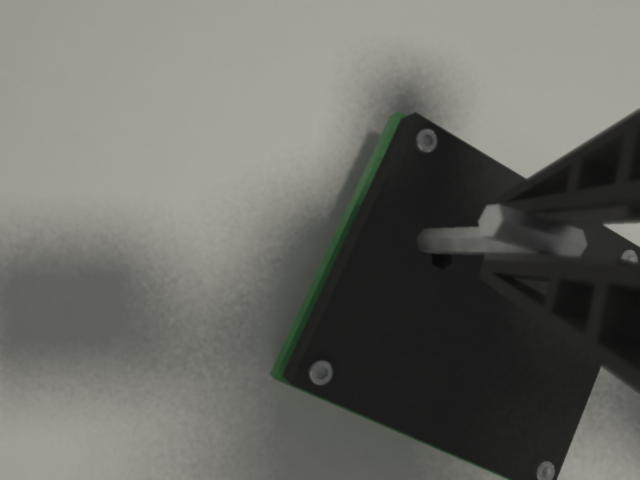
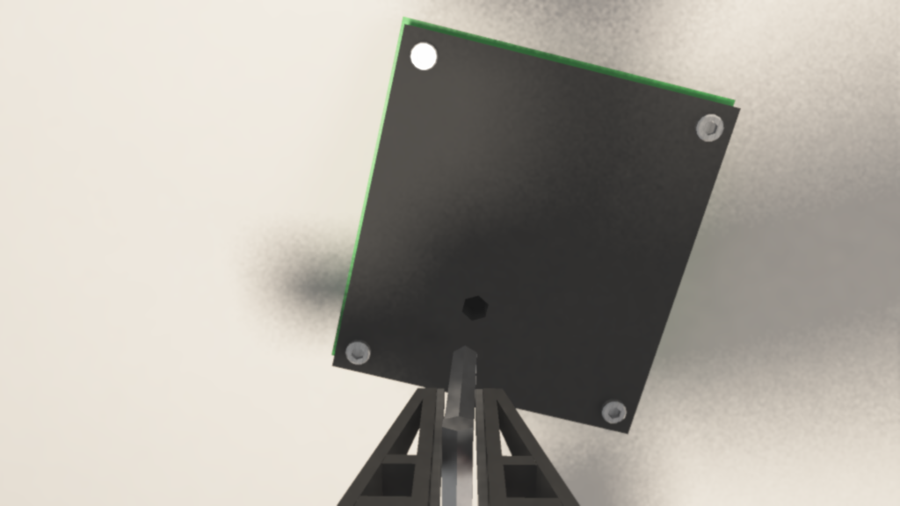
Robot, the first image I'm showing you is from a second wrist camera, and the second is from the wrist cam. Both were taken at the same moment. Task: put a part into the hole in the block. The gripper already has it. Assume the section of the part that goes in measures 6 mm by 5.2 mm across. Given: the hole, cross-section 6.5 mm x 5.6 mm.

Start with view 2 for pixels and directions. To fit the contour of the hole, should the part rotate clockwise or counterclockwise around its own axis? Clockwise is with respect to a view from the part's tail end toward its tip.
clockwise
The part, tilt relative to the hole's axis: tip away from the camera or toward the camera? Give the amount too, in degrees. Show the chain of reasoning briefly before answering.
Tip at (465, 357)
30 mm back along its center line: (460, 410)
If it were straight, that would be at (463, 423)
The difference has a component of 13.0 px toward the camera
At about 4.82 px/mm, that's 13.0 / 4.82 = 2.7 mm
Its tail end leans asin(2.7 / 30) = 5° that way, so its tip points away from the camera
Final answer: away, 5°
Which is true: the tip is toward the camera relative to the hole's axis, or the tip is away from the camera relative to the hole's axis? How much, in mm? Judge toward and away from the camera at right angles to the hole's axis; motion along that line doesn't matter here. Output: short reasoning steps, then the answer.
View 2: tip at (465, 357), hole at (475, 308)
View 1: tip at (426, 241), hole at (441, 257)
Let g be the gap along the axis, d the offset away from view 2's camera, and s the offset to the right in view 2
s ≈ -2.3 mm
In view 2 it looks 11.2 mm out along the axis: 0.34 g + 0.94 d + 0.02 s = 11.2
In view 1 it looks -3.8 mm out along the axis: 0.47 g - 0.87 d - 0.14 s = -3.8
Solving: g = 8.0 mm, d = 9.1 mm
Final answer: away, 9.1 mm
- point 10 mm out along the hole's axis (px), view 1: (461, 258)
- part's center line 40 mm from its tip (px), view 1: (548, 241)
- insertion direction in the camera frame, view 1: [-0.28, 0.00, 0.96]
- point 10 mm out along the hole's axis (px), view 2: (475, 323)
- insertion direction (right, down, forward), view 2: [0.02, -0.27, 0.96]
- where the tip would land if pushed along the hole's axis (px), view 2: (465, 344)
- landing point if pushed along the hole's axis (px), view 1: (411, 240)
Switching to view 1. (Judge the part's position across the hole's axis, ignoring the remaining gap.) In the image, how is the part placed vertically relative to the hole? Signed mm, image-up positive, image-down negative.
+3.9 mm
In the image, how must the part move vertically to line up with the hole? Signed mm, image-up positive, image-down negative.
-3.9 mm
